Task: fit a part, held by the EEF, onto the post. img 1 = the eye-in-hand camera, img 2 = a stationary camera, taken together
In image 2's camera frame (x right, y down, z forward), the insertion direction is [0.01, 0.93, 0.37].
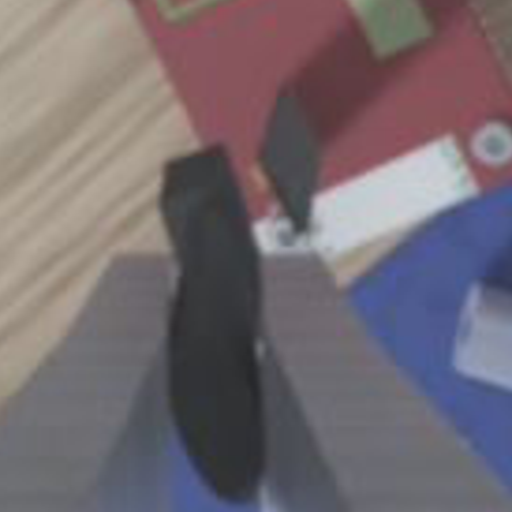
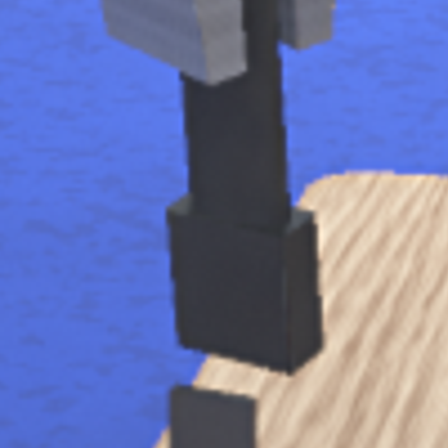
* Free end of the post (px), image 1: (281, 194)
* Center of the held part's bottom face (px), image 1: (216, 218)
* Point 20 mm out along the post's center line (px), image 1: (263, 264)
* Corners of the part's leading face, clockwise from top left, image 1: (162, 160), (224, 139), (270, 276), (209, 297)
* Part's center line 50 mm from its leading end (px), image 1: (216, 413)
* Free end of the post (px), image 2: (212, 390)
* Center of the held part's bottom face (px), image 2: (250, 349)
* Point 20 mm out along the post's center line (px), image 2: (211, 218)
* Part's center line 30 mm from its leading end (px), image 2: (232, 105)
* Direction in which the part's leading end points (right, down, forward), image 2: [0.07, 0.87, 0.49]
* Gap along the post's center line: 3 mm
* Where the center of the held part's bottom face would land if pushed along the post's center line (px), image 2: (250, 372)
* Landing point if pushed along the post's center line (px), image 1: (220, 209)

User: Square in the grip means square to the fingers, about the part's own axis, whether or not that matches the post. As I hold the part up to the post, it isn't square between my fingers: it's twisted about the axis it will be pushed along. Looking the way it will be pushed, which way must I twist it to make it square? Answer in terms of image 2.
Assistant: Clockwise

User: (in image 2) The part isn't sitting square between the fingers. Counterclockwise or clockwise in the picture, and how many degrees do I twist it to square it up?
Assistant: Clockwise, 19°

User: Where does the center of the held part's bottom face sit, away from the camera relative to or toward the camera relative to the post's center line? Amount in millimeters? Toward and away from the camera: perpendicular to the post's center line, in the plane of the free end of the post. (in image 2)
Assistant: Away, 6 mm

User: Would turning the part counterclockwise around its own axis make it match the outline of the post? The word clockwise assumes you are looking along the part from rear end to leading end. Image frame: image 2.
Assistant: Yes

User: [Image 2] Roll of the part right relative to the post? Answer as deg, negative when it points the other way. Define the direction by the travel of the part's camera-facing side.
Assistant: -8

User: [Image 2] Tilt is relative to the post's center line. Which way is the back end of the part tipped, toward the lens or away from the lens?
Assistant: Toward the lens

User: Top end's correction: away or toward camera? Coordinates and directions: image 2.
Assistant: away

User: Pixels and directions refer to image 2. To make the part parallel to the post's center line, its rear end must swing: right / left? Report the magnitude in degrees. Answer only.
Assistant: Right, 4°

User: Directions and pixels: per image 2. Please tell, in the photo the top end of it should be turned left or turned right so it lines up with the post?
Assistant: right

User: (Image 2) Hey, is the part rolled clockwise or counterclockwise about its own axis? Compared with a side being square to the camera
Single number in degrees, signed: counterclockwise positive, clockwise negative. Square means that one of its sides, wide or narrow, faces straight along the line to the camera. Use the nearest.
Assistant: -36
